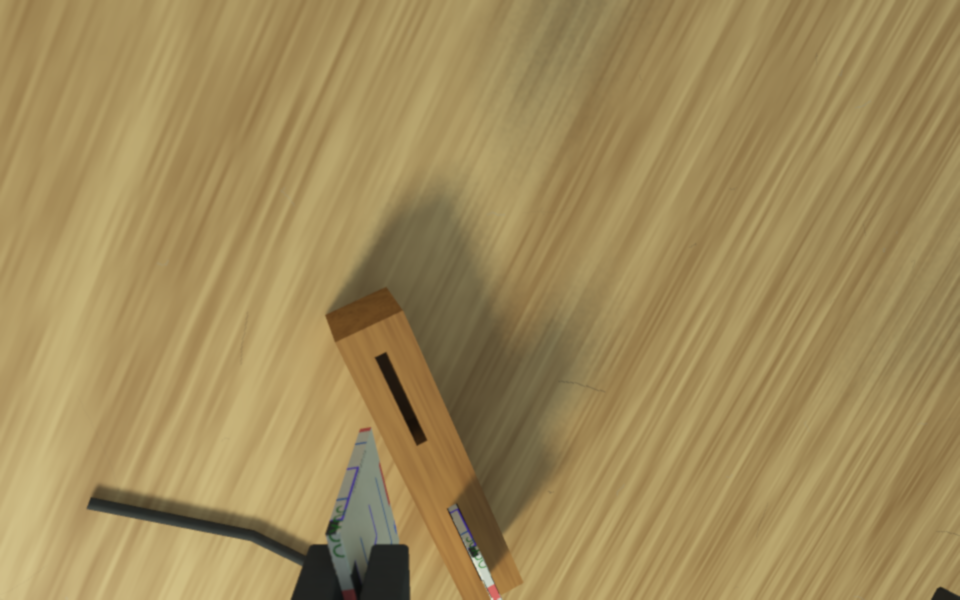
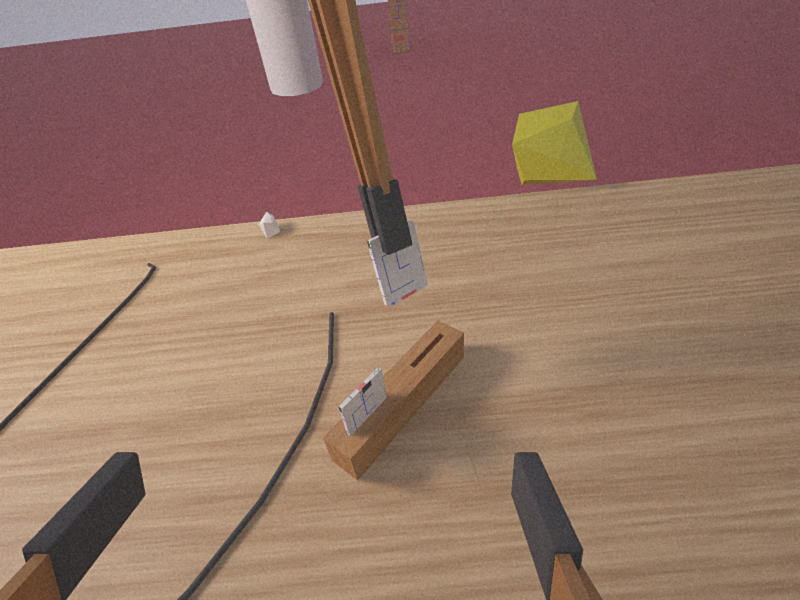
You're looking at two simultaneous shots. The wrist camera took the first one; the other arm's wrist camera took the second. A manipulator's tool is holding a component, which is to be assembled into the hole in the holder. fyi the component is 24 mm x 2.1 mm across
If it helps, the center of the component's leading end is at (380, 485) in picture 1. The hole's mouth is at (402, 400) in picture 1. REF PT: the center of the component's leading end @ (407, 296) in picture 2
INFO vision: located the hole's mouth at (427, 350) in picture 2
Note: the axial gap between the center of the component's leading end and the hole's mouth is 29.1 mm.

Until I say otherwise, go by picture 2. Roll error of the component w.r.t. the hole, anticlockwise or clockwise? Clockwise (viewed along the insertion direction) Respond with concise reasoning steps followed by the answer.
Across its leading end, its midline runs from (386, 307) to (426, 285)
Matched to the hole, that would run from (389, 308) to (423, 284)
So it's rolled about 11° clockwise
Answer: Clockwise

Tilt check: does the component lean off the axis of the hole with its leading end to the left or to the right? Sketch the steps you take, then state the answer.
Leading end at (407, 296)
20 mm back along its center line: (397, 256)
If it were straight, that would be at (403, 261)
The difference has a component of 5.9 px to the left
At about 2.32 px/mm, that's 5.9 / 2.32 = 2.5 mm
Its rear end leans asin(2.5 / 20) = 7° that way, so its leading end points to the right
Answer: Right

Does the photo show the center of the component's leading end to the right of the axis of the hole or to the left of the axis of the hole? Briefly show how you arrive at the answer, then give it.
Leading end at (407, 296), hole at (427, 350)
Gap along the axis ≈ 29.1 mm
Pushed straight in, it lands at (411, 339)
Its miss has a component of 14.5 px to the left
Scale that way ≈ 2.04 px/mm
Offset = 14.5 / 2.04 = 7.1 mm
Answer: Left

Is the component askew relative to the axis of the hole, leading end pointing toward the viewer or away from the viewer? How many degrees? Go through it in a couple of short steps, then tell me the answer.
Leading end at (407, 296)
20 mm back along its center line: (397, 256)
If it were straight, that would be at (403, 261)
The difference has a component of 7.7 px away from the viewer
At about 1.42 px/mm, that's 7.7 / 1.42 = 5.4 mm
Its rear end leans asin(5.4 / 20) = 16° that way, so its leading end points toward the viewer
Answer: 16° toward

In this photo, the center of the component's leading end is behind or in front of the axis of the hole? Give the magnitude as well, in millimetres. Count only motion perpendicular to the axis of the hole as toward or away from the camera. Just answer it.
7.9 mm behind

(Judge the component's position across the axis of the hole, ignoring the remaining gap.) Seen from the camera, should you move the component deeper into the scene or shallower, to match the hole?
Shallower

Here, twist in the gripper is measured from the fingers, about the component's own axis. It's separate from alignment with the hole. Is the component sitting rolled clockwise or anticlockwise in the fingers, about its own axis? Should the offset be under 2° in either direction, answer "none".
Anticlockwise
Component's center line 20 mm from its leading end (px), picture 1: (364, 552)
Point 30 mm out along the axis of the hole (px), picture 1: (435, 466)
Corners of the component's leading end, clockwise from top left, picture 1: (360, 428), (371, 426), (399, 539), (388, 541)
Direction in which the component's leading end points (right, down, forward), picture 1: [0.00, -0.29, 0.96]
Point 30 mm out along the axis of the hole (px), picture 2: (424, 305)
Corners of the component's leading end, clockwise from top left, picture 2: (385, 307), (425, 284), (428, 285), (387, 308)
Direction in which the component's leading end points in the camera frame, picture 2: [0.23, 0.87, 0.44]
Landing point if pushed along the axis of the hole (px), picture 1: (356, 416)
